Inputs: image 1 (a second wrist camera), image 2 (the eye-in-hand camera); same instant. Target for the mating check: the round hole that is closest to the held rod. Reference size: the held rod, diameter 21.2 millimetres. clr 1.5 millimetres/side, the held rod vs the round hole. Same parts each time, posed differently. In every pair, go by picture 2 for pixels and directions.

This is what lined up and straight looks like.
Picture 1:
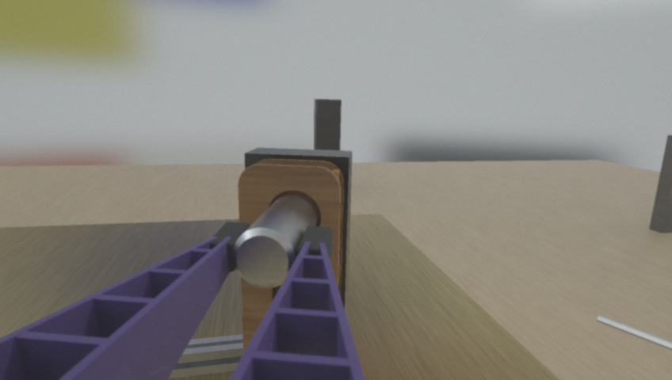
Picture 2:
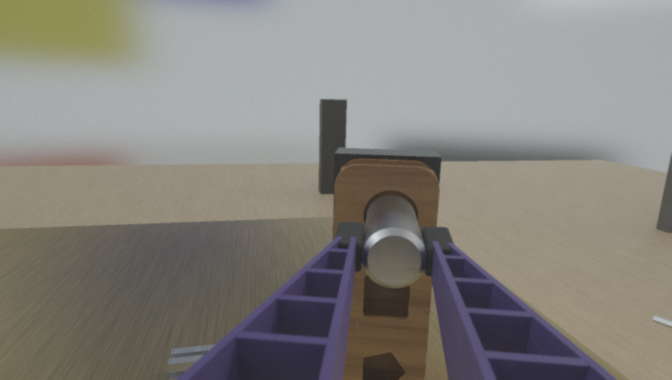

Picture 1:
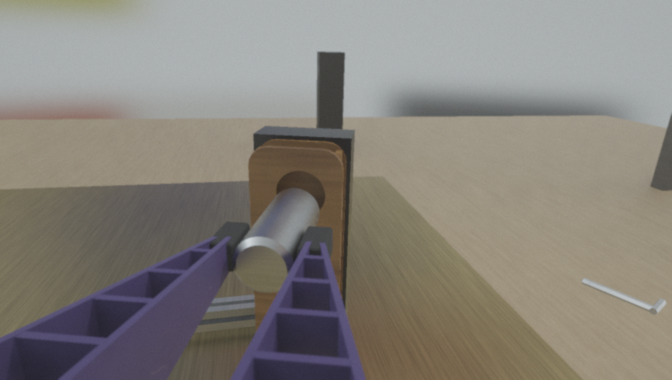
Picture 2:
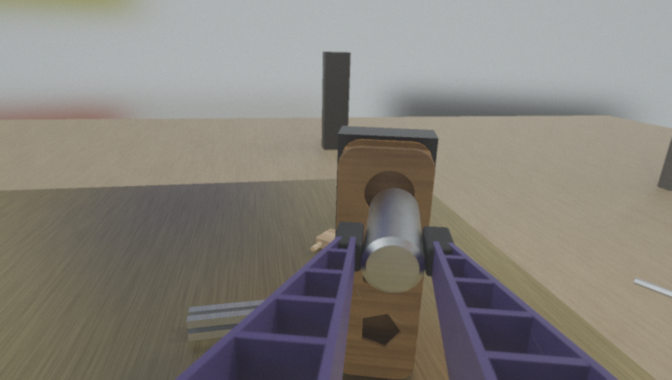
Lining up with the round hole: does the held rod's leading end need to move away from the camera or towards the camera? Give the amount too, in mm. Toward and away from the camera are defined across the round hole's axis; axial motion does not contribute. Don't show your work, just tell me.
0.4 mm towards
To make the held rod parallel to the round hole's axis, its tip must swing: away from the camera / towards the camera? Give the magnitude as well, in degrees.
1° away
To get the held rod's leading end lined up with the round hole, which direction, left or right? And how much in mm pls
1.8 mm left
